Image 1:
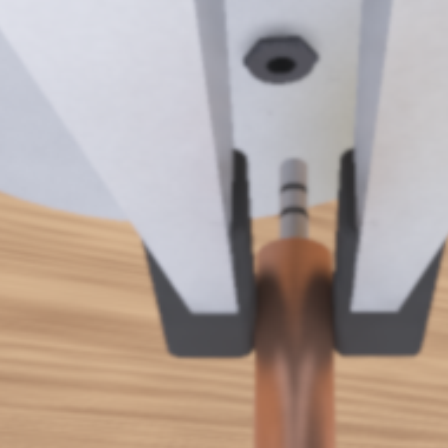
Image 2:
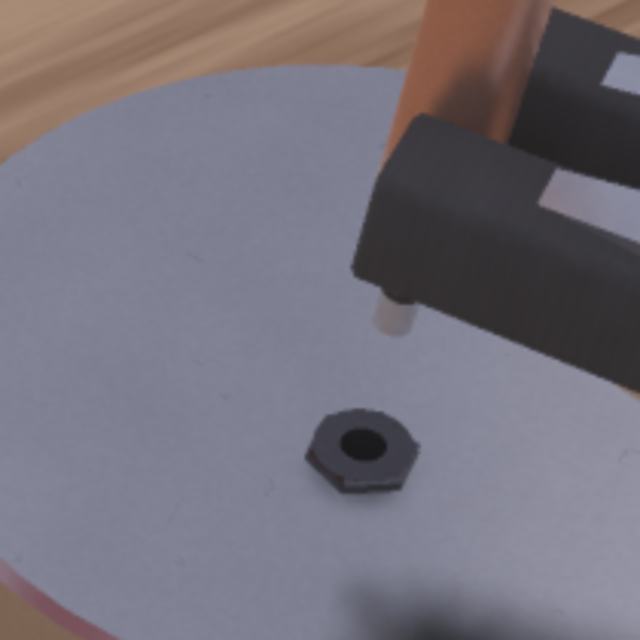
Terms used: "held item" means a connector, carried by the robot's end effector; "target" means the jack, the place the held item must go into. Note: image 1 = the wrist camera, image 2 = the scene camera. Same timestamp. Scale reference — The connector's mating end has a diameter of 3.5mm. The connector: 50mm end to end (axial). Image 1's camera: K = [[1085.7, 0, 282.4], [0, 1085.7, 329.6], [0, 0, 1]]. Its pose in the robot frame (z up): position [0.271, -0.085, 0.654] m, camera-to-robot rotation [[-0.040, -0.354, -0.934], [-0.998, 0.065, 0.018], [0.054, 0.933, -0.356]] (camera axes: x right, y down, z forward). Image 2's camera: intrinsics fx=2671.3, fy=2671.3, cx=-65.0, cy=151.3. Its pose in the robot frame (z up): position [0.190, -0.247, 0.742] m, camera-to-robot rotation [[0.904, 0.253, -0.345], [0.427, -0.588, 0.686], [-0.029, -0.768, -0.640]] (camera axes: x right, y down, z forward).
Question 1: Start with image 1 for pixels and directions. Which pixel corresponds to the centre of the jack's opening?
(281, 65)
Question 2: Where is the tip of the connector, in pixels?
(293, 163)
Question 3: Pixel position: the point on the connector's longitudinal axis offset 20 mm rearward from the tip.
(294, 301)
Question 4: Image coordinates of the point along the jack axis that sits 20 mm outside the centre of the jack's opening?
(289, 199)
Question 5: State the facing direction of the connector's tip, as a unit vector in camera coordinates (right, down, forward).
[0.00, -0.88, 0.47]
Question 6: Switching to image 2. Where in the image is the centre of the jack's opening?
(363, 445)
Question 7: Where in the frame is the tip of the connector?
(391, 326)
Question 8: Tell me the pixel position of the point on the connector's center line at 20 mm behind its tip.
(445, 146)
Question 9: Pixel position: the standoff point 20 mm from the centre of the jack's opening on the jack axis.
(380, 278)
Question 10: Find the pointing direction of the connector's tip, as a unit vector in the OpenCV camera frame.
[-0.11, 0.76, 0.64]
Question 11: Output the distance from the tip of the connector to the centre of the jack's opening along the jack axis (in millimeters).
15.7
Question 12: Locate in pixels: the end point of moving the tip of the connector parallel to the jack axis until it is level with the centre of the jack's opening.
(376, 456)
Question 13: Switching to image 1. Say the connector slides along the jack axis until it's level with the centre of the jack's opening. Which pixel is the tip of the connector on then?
(286, 58)
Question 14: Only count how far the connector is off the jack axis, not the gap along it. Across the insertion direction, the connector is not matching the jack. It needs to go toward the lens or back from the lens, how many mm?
Back from the lens, 1.5 mm.
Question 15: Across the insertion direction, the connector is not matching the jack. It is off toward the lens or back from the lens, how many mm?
Toward the lens, 1.5 mm.
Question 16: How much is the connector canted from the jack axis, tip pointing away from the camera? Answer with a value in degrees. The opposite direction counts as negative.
7
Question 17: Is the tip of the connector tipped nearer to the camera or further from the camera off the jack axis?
further
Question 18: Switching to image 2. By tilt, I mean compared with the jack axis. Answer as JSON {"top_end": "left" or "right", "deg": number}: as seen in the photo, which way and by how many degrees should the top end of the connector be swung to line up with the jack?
{"top_end": "left", "deg": 8}
